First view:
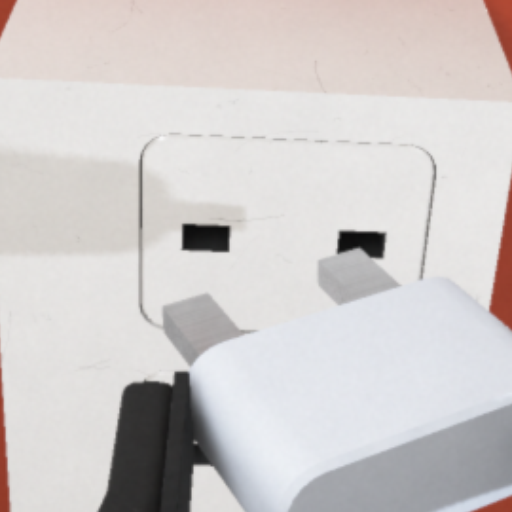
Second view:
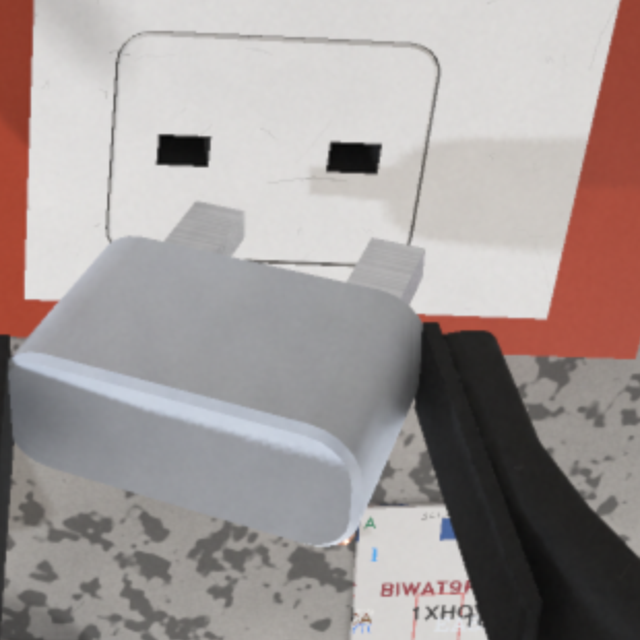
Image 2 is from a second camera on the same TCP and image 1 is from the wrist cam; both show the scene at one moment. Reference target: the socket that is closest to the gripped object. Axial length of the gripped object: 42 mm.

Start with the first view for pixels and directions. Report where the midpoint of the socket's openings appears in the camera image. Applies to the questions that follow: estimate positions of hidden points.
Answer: (283, 241)
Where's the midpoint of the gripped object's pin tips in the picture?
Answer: (262, 287)
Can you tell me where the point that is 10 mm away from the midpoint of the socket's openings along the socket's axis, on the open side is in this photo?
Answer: (284, 281)
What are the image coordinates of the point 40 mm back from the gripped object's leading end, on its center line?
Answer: (429, 467)
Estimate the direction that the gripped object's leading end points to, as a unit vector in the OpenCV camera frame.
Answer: [-0.46, -0.41, 0.79]
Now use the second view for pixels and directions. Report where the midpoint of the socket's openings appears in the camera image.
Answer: (269, 154)
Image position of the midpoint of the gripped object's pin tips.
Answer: (307, 236)
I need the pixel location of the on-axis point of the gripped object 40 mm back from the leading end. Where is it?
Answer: (176, 439)
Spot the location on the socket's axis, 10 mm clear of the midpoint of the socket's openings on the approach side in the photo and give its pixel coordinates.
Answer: (278, 191)
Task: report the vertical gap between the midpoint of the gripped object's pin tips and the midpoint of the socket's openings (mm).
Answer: 15.7 mm
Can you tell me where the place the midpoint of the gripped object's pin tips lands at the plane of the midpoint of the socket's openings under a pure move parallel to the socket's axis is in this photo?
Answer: (290, 174)
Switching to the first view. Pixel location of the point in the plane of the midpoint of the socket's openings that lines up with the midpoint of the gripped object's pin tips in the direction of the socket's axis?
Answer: (262, 223)
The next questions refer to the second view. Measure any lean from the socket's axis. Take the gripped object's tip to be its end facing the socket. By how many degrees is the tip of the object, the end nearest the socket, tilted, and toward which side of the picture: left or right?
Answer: 26° to the right
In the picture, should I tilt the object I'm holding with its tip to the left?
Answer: Yes
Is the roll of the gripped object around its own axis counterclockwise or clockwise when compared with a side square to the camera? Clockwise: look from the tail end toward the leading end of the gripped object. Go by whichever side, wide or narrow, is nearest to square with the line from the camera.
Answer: Counterclockwise
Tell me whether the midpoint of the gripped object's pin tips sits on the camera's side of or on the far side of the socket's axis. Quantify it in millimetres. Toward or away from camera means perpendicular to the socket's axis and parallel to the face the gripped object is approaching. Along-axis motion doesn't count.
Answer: Far side, 3.6 mm
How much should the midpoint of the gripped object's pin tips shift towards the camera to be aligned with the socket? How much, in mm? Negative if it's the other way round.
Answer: 3.6
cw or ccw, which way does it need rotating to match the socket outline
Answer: cw
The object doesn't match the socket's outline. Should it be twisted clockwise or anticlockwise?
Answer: clockwise
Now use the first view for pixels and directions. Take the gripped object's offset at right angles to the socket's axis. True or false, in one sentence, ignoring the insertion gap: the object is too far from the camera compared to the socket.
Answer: False, it is not too far from the camera.
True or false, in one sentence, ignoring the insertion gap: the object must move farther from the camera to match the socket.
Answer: True, it must move farther from the camera.
